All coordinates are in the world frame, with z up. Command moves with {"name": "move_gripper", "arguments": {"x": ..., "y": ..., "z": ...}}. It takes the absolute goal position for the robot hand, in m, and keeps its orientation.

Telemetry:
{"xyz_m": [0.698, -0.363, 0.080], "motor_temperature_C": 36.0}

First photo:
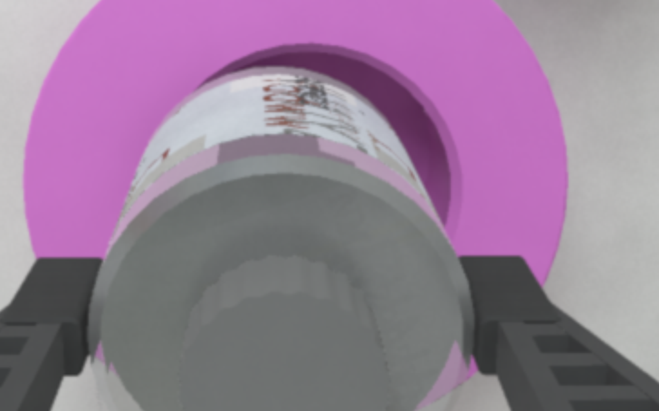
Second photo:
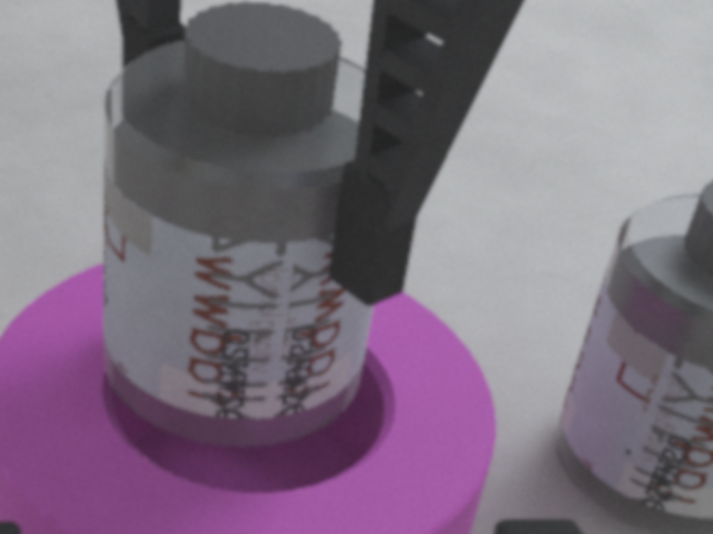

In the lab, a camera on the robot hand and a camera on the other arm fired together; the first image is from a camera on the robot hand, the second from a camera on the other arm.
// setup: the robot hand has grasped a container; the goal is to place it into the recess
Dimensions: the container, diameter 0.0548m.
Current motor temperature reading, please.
36.0 C
